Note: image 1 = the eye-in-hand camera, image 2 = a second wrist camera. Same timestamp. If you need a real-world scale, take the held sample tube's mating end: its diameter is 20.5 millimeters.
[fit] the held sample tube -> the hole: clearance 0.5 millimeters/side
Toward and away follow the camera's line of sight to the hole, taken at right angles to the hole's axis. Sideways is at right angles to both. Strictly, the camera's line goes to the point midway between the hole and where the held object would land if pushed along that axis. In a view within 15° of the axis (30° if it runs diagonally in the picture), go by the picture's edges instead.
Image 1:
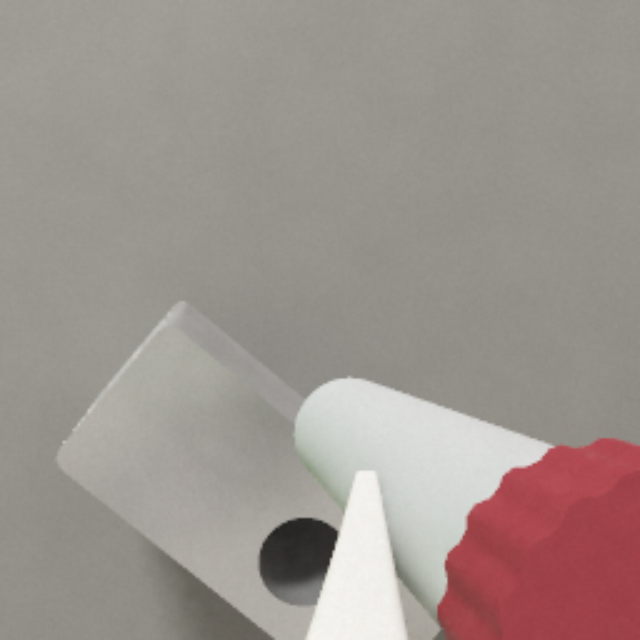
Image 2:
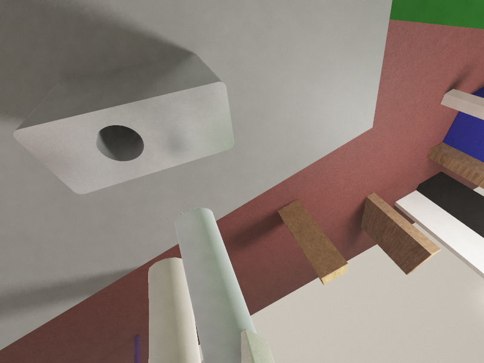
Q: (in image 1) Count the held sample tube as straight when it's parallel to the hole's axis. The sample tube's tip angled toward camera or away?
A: away
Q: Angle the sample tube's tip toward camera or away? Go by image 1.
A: toward
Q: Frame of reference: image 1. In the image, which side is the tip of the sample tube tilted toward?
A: Left
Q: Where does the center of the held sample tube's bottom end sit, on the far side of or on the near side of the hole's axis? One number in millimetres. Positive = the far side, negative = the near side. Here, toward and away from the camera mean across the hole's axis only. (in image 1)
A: -36
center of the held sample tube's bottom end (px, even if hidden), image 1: (348, 432)
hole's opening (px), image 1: (304, 562)
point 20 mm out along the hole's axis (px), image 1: (314, 600)
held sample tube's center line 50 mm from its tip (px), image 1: (437, 494)
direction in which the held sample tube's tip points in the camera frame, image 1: [-0.08, 0.00, 1.00]
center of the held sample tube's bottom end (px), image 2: (194, 218)
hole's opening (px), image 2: (120, 144)
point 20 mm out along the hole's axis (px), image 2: (118, 167)
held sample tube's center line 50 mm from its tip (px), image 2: (224, 324)
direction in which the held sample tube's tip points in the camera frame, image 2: [-0.38, -0.71, 0.59]
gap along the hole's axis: 36 mm
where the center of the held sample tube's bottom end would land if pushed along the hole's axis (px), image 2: (183, 175)
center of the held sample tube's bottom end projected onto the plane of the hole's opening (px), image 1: (322, 394)
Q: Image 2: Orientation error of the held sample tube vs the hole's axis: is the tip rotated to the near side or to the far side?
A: near side
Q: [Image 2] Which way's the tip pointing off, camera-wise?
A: Toward the camera.
